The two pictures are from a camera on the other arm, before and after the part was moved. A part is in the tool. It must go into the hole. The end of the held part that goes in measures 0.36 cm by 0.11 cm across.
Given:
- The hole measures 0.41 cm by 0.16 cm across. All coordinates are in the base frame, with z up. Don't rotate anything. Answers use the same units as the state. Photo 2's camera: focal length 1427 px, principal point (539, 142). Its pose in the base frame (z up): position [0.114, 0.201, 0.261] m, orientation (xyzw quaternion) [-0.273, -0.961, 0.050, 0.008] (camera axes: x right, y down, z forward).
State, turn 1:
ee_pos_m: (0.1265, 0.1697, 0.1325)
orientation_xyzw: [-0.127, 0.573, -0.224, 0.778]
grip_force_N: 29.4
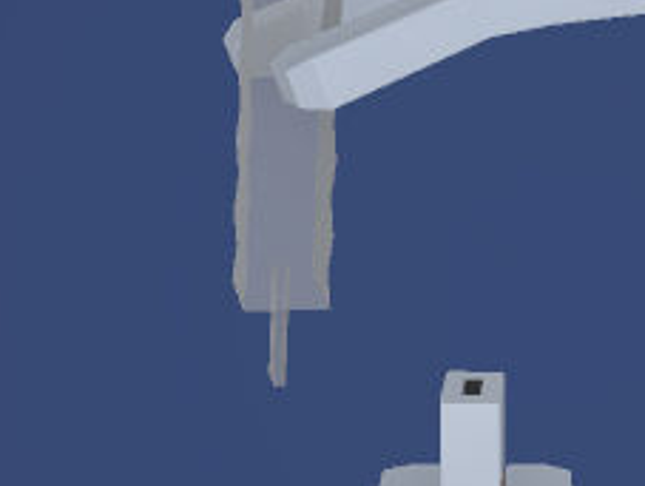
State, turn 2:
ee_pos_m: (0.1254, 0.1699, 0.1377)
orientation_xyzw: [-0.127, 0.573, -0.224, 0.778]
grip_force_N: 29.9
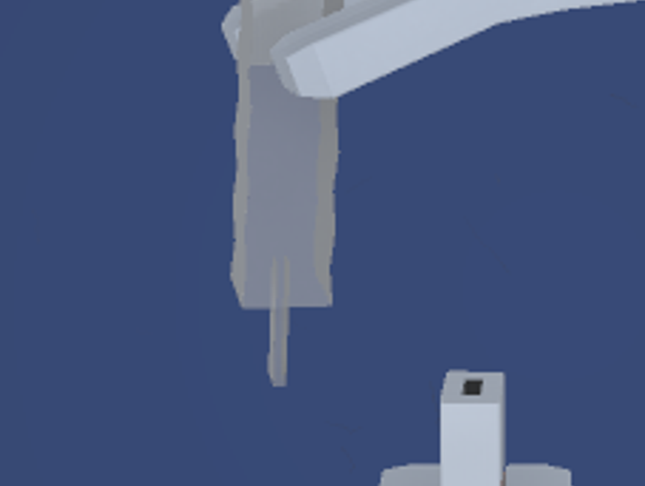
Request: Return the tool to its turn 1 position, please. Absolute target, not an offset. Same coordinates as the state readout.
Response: (0.1265, 0.1697, 0.1325)

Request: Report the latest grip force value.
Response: 29.9 N
